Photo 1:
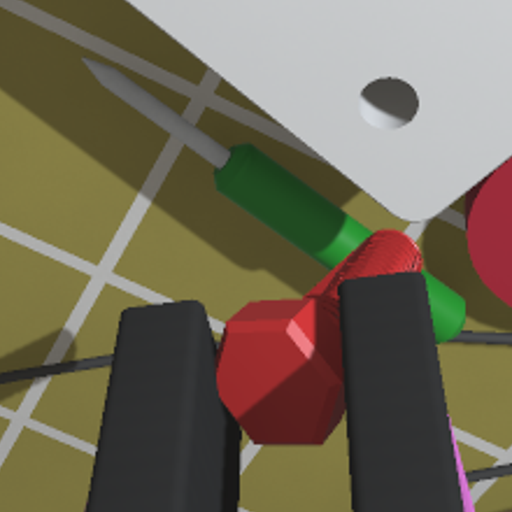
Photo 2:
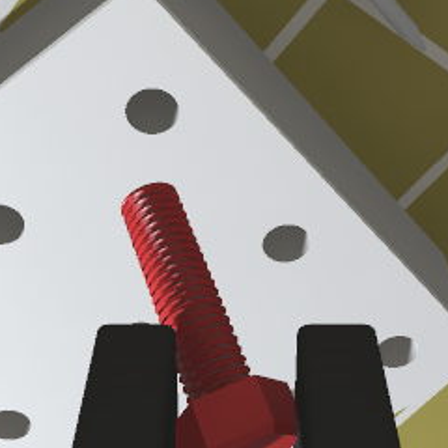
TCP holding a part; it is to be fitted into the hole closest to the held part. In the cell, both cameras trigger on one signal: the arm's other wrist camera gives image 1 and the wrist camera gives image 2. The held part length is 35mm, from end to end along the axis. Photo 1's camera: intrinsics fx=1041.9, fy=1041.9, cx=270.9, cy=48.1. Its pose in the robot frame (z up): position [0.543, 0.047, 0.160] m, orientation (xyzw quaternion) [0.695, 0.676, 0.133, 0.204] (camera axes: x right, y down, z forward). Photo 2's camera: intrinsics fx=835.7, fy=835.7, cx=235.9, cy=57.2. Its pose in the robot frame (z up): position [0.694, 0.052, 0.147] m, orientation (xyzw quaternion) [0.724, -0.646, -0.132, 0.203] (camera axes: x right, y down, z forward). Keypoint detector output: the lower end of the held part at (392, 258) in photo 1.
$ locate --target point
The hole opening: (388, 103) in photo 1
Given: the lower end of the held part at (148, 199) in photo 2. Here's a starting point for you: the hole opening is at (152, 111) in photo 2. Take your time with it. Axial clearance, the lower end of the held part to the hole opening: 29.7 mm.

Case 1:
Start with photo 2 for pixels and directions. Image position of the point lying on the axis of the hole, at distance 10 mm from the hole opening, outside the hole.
(151, 145)
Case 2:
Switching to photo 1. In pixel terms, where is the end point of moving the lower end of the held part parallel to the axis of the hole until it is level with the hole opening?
(390, 129)
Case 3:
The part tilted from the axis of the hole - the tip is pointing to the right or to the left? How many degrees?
right, 19.8 deg
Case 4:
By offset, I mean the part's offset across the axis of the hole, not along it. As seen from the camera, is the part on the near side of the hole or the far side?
far
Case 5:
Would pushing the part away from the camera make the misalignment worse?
Yes
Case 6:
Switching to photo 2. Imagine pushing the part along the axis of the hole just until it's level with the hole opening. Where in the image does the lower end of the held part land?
(152, 88)
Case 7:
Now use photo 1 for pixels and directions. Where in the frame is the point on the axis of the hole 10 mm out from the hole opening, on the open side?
(388, 140)
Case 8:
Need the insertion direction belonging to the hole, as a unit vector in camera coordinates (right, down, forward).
[0.09, -0.46, 0.88]
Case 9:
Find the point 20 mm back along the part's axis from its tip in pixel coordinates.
(329, 323)
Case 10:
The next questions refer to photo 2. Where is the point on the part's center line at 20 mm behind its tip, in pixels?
(200, 336)
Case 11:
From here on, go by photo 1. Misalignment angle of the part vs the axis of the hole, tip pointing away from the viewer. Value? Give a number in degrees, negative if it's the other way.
17.5
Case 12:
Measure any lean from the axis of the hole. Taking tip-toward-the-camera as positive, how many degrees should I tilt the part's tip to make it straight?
17.5 degrees
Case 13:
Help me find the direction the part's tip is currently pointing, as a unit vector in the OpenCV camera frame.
[0.44, -0.17, 0.88]
